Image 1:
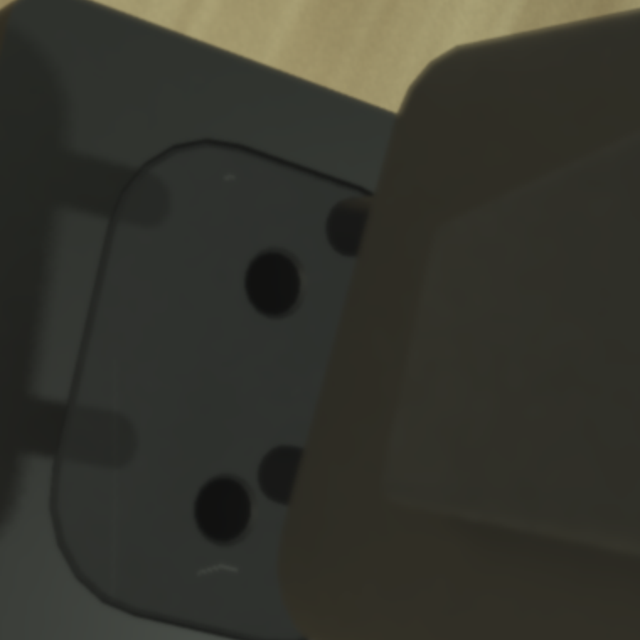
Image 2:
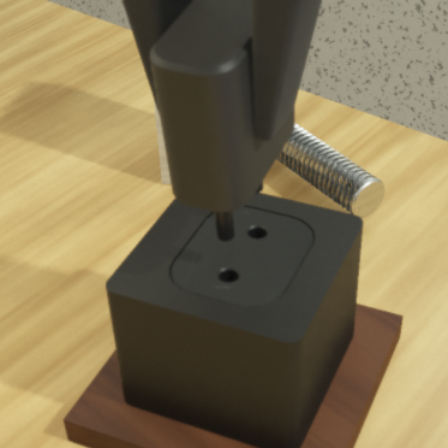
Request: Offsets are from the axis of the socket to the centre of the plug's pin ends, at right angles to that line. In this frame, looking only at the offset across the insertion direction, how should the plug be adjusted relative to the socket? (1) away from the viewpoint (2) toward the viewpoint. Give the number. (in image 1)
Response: 1
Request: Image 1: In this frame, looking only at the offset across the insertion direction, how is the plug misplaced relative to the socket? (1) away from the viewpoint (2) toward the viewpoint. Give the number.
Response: 2
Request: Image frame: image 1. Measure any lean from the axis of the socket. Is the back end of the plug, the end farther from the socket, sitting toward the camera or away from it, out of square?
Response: Toward the camera
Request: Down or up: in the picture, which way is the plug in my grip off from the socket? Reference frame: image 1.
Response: up
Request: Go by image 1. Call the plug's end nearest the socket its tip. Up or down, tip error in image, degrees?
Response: Up 5°
